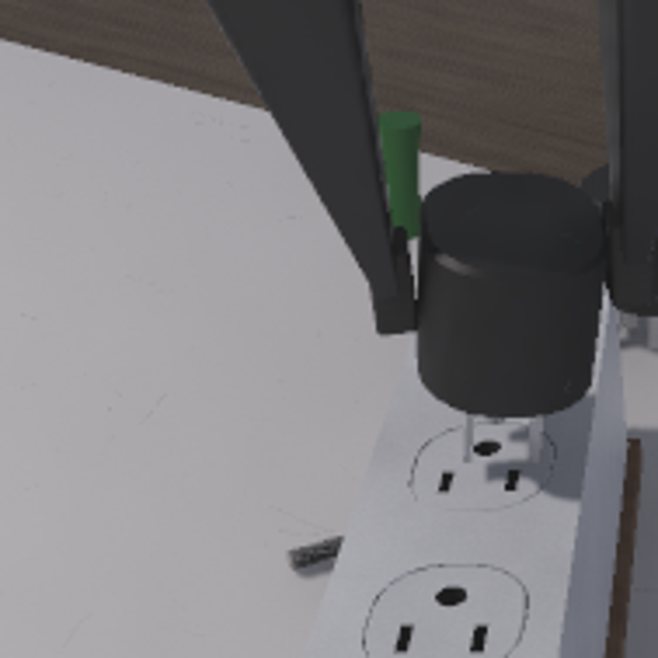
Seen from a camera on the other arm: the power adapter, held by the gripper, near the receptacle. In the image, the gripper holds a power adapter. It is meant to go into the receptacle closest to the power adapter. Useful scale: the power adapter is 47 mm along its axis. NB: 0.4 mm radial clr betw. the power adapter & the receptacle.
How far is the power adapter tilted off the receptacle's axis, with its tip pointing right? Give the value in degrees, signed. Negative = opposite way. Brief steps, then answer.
Tip at (497, 436)
30 mm back along its center line: (507, 302)
If it were straight, that would be at (477, 296)
The difference has a component of 28.9 px right
At about 5.63 px/mm, that's 28.9 / 5.63 = 5.1 mm
Its back end leans asin(5.1 / 30) = 10° that way, so its tip points left
Final answer: -10
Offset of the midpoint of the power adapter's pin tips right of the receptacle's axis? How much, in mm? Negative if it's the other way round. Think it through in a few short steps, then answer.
Tip at (497, 436), receptacle at (482, 465)
Gap along the axis ≈ 4.4 mm
Pushed straight in, it lands at (500, 455)
Its miss has a component of 18.8 px right
Scale that way ≈ 5.2 px/mm
Offset = 18.8 / 5.2 = 3.6 mm
Final answer: 3.6
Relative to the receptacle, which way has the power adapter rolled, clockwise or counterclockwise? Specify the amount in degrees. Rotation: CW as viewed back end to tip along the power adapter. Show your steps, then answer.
Across its tip, its midline runs from (460, 436) to (534, 436)
Matched to the receptacle, that would run from (460, 432) to (534, 441)
So it's rolled about 12° counterclockwise
Final answer: counterclockwise, 12°
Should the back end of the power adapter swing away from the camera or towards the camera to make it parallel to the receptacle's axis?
away
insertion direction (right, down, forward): [0.11, 0.77, 0.62]
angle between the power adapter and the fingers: 11°
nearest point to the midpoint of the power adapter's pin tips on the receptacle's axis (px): (479, 446)
